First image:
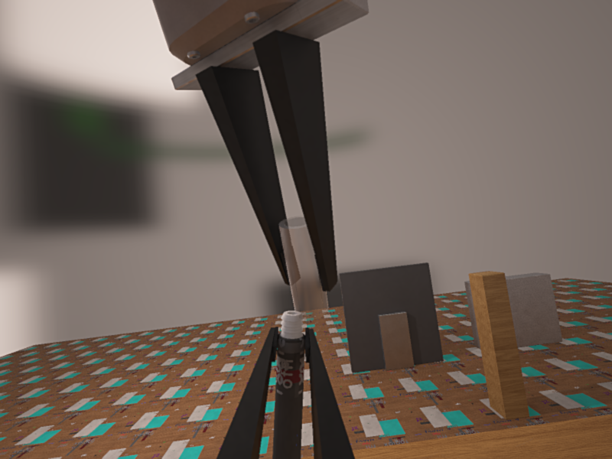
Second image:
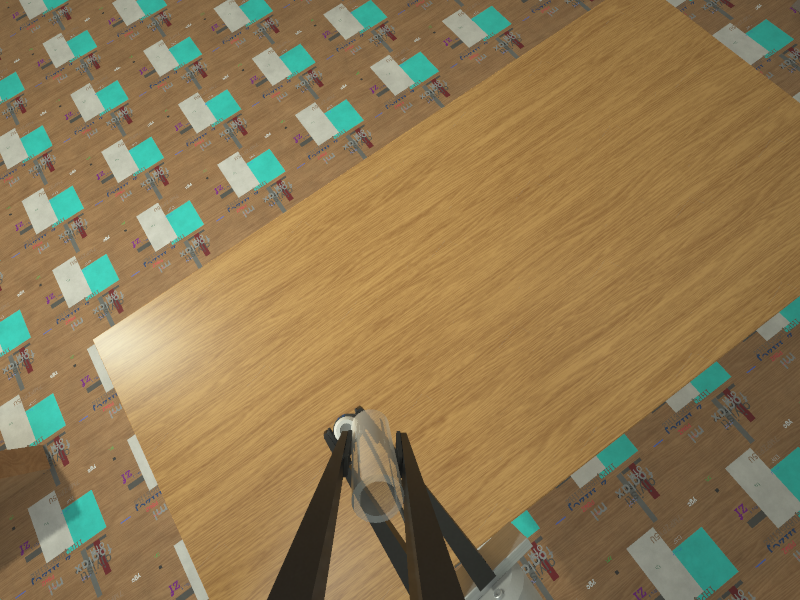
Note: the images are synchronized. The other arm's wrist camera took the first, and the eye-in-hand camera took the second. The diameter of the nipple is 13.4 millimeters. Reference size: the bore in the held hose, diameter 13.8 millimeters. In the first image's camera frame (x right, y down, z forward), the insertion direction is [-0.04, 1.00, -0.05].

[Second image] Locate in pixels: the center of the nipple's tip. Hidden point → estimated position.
[346, 430]
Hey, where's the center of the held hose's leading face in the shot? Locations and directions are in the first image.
[311, 309]
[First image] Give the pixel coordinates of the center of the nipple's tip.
[292, 313]
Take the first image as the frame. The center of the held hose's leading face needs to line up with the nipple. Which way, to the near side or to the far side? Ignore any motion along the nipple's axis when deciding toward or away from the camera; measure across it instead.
Far side
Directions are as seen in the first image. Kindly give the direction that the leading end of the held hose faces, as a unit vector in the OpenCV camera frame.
[0.14, 0.93, 0.35]
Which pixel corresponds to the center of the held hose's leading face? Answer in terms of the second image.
[370, 426]
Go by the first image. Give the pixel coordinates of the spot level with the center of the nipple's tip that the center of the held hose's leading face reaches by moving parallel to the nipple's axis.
[311, 316]
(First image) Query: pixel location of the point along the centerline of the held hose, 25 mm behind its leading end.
[305, 271]
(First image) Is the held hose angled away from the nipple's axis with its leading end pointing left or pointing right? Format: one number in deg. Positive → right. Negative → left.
10
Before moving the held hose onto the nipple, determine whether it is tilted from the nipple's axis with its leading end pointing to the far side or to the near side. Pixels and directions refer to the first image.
Far side
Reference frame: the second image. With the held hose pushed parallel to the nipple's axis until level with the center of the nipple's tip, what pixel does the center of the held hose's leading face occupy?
[370, 426]
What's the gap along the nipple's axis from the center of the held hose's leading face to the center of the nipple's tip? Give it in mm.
4.2 mm
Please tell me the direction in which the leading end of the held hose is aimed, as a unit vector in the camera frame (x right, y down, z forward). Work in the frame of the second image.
[-0.14, -0.14, 0.98]
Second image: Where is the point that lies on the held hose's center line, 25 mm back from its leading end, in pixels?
[373, 454]
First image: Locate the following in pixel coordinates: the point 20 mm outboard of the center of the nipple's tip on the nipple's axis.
[293, 279]
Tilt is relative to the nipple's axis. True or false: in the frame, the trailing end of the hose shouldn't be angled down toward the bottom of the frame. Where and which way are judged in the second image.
True
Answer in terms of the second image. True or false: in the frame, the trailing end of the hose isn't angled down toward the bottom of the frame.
False
